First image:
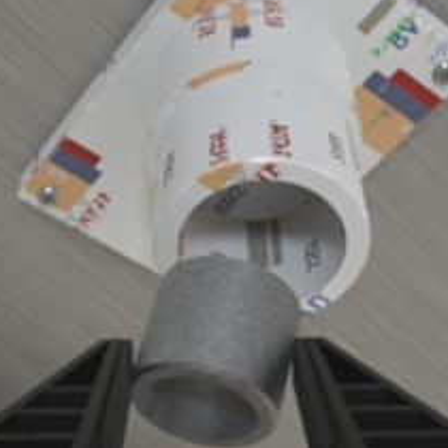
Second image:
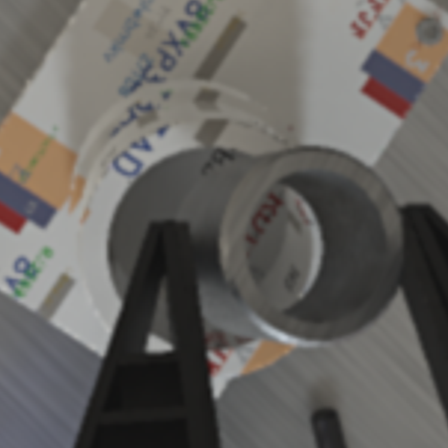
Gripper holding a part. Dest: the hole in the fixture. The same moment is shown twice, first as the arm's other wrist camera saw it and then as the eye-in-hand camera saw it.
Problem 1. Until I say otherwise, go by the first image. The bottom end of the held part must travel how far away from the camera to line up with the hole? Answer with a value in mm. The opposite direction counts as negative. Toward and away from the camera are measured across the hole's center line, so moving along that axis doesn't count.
-1.9
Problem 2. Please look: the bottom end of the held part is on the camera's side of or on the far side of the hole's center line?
Far side
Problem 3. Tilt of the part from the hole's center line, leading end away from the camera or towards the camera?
Towards
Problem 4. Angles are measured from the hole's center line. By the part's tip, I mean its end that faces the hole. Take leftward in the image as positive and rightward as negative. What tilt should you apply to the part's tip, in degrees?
14°
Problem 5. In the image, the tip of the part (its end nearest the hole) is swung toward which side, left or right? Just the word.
right
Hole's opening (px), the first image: (261, 248)
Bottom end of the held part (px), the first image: (230, 303)
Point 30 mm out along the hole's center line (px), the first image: (270, 368)
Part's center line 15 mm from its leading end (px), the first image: (211, 373)
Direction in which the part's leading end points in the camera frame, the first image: [0.23, -0.80, 0.56]
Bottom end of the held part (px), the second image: (258, 246)
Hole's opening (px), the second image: (210, 249)
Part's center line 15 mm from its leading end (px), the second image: (296, 245)
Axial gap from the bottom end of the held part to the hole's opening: 11.9 mm
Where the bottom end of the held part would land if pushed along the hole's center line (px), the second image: (248, 231)
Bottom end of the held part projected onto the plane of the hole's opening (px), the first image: (228, 258)
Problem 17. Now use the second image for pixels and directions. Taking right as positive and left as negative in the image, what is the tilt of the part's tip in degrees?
-13°
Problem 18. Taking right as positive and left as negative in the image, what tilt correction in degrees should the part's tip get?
13°
